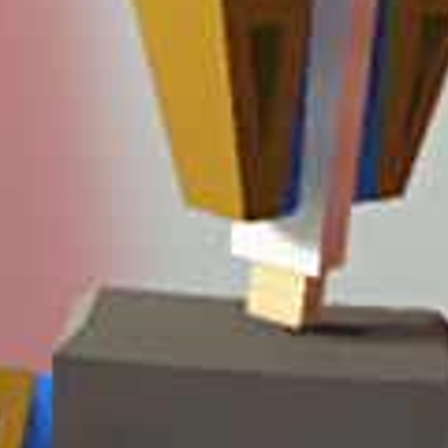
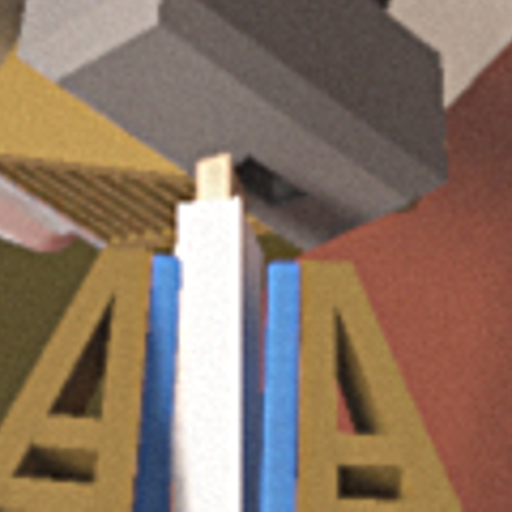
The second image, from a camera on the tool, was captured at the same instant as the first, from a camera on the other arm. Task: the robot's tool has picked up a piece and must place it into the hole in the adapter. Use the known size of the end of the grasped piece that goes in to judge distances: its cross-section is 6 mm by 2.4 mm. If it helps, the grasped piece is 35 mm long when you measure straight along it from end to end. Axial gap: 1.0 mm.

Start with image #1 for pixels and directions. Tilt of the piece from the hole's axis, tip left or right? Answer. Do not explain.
Left

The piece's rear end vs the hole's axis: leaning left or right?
Right

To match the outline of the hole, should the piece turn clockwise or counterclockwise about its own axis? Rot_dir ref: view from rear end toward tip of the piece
Counterclockwise

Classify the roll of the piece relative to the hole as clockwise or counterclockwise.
Clockwise

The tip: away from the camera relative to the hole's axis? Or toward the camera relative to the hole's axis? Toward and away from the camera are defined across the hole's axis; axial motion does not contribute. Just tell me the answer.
Toward

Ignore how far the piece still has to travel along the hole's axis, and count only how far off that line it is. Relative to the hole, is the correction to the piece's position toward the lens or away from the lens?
Away from the lens

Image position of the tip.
[280, 317]

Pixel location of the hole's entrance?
[327, 329]

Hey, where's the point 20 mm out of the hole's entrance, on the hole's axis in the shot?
[343, 91]

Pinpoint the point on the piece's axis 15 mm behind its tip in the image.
[302, 140]

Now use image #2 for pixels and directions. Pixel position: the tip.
[221, 176]

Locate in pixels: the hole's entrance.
[264, 184]

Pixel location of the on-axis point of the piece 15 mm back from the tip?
[220, 341]

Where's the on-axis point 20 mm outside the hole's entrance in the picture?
[256, 400]

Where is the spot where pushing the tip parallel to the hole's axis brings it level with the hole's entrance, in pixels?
[222, 166]

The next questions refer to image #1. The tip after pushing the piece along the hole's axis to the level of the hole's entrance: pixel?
[279, 329]

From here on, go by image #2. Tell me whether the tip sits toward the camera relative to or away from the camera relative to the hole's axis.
Toward

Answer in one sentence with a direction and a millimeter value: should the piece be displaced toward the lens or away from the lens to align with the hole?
It should be displaced 2.1 mm away from the lens.
